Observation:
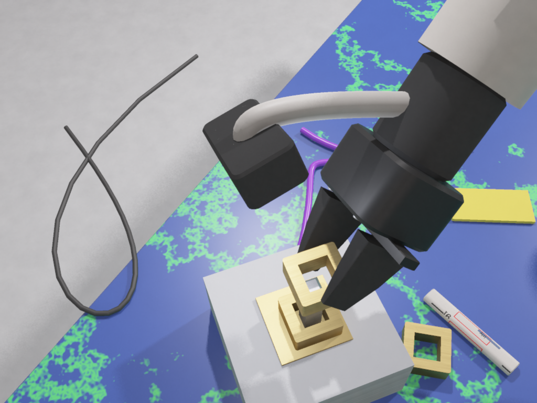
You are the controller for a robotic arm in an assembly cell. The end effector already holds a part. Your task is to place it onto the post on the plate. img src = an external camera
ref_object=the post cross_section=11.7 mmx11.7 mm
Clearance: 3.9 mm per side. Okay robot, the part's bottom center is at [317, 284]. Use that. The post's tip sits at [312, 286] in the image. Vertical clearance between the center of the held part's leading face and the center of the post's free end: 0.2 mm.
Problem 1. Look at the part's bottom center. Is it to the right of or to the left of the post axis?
Right

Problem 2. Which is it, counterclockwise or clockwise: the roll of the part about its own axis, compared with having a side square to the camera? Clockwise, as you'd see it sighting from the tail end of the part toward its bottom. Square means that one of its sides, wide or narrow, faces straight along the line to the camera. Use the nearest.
Counterclockwise

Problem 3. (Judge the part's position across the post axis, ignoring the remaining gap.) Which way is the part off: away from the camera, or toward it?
away

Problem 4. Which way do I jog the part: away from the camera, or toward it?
toward

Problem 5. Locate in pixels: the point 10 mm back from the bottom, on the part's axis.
[318, 276]

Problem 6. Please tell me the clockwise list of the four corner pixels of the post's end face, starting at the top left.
[304, 282], [315, 278], [320, 289], [308, 293]

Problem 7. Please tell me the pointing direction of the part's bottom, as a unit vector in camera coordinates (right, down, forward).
[0.03, 0.58, 0.81]

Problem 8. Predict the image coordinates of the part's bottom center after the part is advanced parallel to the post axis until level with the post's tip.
[317, 284]

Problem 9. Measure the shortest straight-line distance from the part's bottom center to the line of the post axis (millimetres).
3.8 mm
